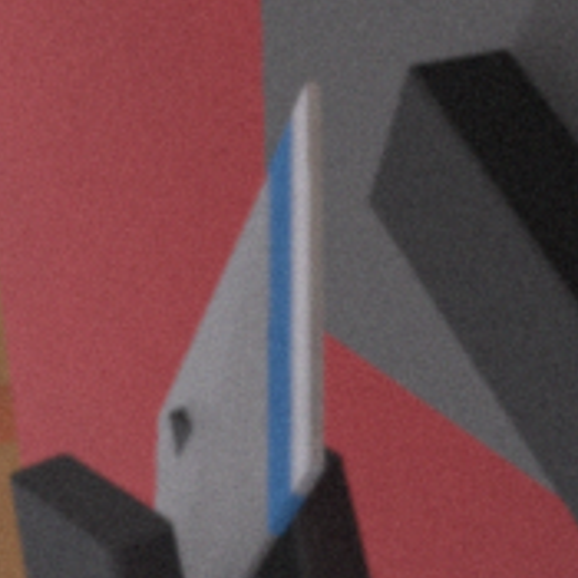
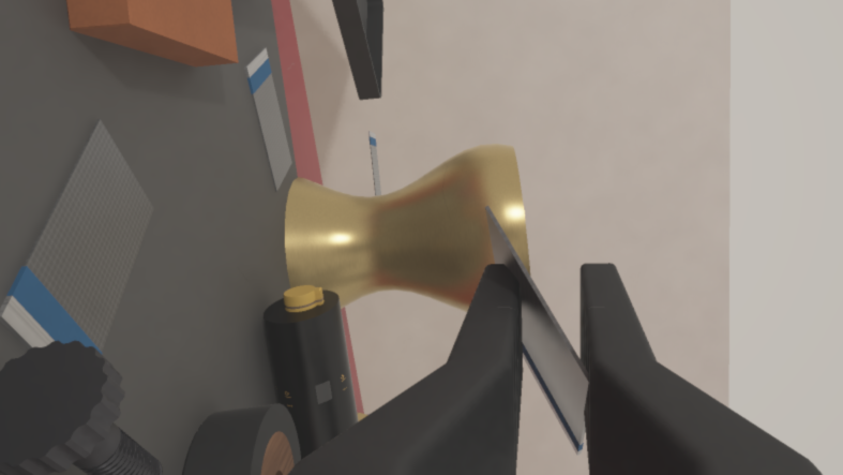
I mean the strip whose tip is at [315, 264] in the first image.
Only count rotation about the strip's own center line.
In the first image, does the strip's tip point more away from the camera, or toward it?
toward
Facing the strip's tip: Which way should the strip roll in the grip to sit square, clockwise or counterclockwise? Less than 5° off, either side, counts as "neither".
counterclockwise
